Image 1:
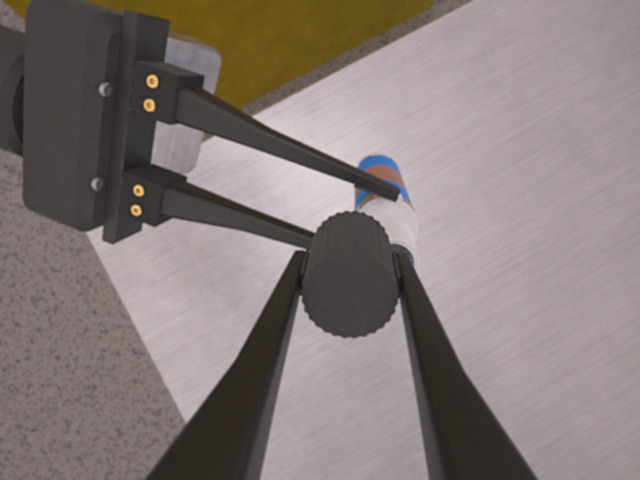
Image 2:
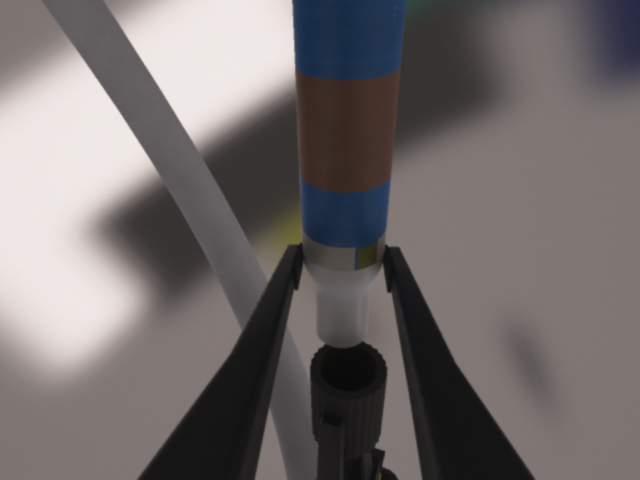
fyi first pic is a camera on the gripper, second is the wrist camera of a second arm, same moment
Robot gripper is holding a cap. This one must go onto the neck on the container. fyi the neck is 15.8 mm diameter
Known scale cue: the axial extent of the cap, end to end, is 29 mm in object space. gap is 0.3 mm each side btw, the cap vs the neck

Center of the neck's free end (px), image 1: (391, 264)
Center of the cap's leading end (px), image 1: (350, 247)
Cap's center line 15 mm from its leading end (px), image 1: (350, 270)
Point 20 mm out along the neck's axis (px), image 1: (397, 298)
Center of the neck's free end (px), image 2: (341, 329)
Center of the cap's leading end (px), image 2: (348, 367)
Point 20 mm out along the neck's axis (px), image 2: (340, 372)
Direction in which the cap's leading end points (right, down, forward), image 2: [-0.02, -0.81, -0.58]
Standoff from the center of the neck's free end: 2 mm
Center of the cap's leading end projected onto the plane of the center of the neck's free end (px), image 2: (348, 362)
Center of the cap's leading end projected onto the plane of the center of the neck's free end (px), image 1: (350, 244)
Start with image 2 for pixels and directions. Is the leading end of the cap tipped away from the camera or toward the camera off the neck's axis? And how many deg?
0°
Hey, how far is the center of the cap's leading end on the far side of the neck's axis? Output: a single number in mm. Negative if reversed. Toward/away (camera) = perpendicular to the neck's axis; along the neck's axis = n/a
-13
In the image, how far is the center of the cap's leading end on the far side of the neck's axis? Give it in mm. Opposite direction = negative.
-13
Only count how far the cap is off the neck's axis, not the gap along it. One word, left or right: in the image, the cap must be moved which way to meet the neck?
left
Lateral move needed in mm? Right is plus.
-2 mm
